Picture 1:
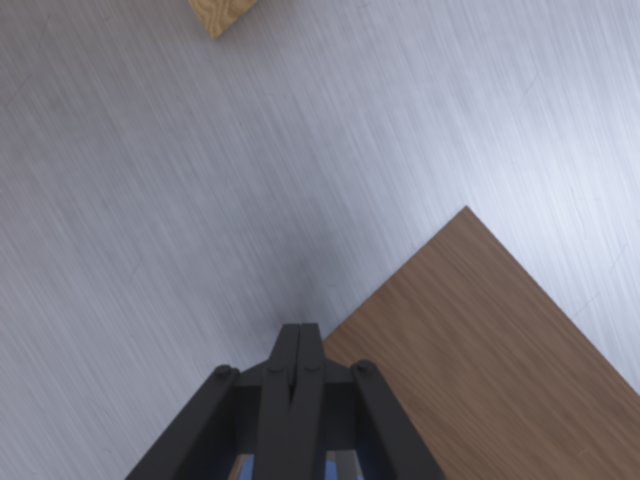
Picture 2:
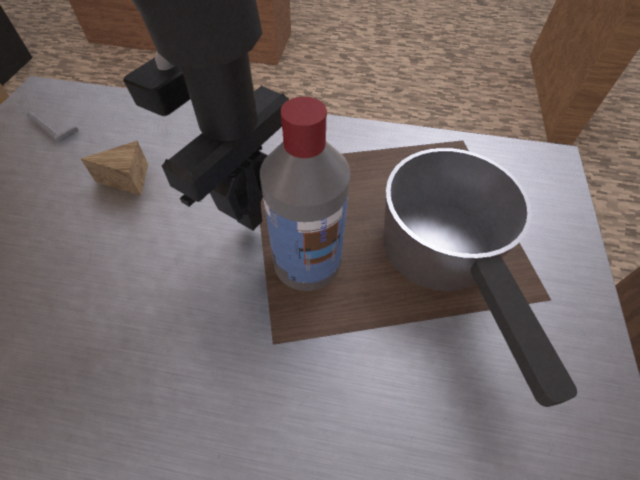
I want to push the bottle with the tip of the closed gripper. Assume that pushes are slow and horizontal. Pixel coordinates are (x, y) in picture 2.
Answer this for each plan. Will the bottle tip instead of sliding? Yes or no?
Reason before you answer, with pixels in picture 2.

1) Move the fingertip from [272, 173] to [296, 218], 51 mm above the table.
Center of mass: [306, 215]
The push is 51 mm up, and the edge of the base is 32 mm past the center of mass.
Tipping takes table friction over about 0.6, and most tables have less.
Answer: No
